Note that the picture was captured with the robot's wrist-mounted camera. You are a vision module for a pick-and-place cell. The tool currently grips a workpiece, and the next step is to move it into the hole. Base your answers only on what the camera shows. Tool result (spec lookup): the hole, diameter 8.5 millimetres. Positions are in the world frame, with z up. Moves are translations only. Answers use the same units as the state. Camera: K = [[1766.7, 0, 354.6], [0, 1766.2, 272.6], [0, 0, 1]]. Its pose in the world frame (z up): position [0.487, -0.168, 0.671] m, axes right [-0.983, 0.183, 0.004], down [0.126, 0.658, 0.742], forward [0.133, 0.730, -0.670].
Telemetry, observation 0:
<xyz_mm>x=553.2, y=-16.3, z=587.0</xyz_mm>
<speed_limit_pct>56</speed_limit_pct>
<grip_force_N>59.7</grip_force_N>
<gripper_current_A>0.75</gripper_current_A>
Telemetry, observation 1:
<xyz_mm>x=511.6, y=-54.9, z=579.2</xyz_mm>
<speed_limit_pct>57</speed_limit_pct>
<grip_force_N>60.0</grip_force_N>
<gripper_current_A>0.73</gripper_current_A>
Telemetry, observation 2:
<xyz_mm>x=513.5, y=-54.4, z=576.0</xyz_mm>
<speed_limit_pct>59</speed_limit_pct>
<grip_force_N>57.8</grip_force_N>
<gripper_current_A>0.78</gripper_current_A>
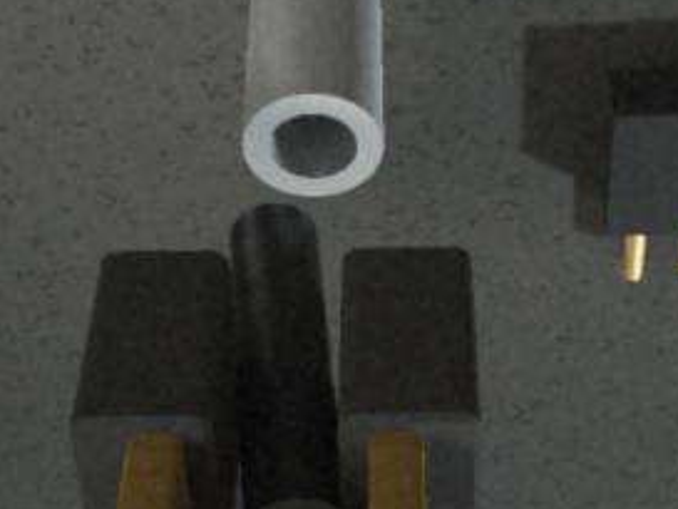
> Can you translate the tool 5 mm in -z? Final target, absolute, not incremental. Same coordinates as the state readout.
x=513.5, y=-54.4, z=571.0
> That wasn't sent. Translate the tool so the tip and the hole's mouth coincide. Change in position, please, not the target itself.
x=-4.3, y=-3.3, z=-8.0
